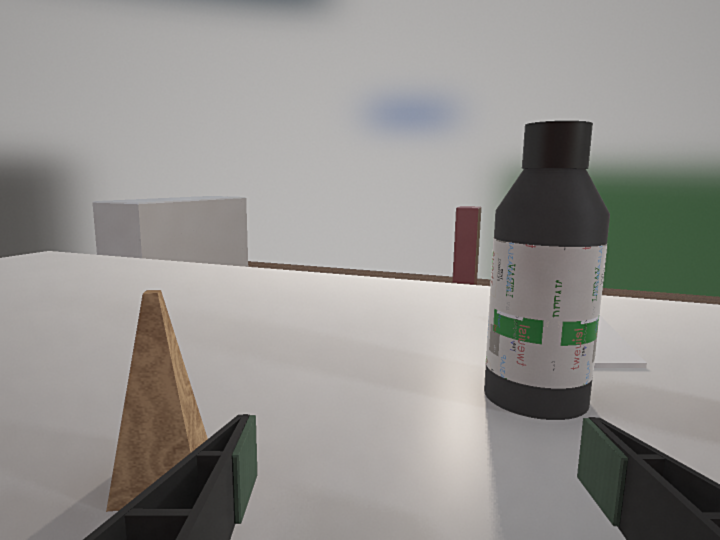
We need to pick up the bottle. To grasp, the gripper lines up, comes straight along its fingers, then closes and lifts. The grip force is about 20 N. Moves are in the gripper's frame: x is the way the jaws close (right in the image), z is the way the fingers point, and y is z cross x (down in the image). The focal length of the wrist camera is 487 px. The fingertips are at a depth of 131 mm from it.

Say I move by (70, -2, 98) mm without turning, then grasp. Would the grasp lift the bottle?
Yes.

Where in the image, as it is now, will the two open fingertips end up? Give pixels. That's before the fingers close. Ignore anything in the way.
(448, 329) and (634, 331)

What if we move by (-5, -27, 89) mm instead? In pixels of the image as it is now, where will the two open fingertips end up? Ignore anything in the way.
(284, 278) and (483, 280)

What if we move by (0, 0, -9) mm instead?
(250, 462) and (594, 465)
